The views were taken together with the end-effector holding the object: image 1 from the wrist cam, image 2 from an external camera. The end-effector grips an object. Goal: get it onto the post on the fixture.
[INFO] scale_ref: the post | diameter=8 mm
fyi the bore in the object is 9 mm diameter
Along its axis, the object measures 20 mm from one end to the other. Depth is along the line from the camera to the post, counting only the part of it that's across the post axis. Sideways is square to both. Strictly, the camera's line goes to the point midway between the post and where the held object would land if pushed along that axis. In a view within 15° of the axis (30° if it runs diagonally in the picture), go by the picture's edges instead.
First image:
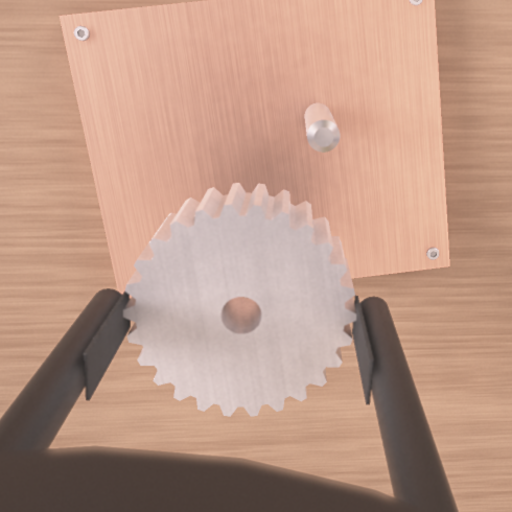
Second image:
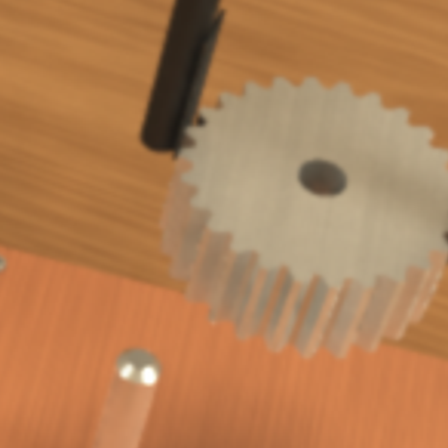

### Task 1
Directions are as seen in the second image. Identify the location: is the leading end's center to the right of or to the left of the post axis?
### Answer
right
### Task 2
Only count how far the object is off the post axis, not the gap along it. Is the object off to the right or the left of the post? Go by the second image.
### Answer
It's off to the right.
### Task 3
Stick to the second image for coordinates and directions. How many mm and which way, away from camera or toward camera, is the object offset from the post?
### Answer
36 mm away from the camera.
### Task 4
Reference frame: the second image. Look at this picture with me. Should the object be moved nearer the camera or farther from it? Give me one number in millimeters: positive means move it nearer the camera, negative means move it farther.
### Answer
+36 mm
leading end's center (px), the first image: (247, 281)
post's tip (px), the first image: (323, 137)
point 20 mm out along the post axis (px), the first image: (328, 152)
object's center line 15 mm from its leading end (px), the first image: (243, 306)
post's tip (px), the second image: (140, 359)
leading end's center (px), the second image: (296, 249)
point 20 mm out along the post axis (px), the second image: (161, 288)
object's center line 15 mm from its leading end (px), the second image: (315, 195)
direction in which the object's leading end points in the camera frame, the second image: [-0.03, 0.64, 0.77]
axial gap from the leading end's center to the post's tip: 1 mm
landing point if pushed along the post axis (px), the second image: (294, 253)
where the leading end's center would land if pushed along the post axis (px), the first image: (248, 279)
